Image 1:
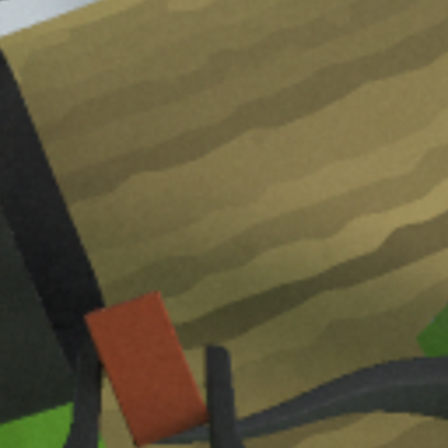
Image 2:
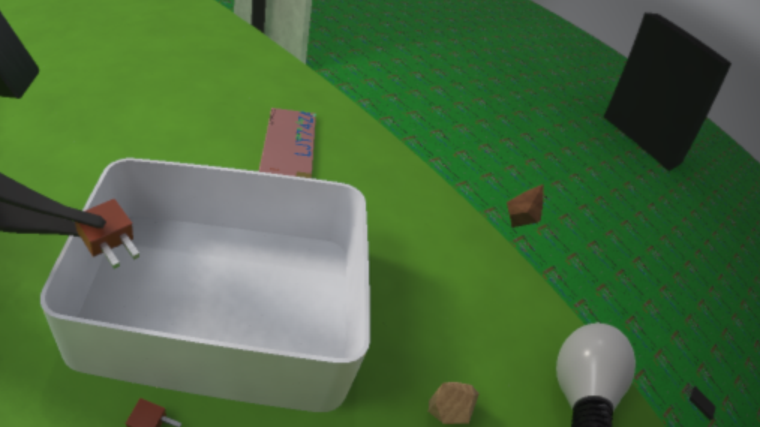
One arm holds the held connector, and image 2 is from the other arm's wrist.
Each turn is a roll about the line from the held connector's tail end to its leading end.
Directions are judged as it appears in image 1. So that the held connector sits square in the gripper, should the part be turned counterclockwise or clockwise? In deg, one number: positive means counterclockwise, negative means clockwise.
-21
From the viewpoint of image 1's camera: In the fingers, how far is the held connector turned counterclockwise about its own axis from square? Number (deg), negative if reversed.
21
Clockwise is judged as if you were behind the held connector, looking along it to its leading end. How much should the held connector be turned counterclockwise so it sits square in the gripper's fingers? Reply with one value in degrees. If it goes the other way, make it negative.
-21
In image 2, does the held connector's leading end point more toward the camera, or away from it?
toward
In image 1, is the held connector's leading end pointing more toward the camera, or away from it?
away
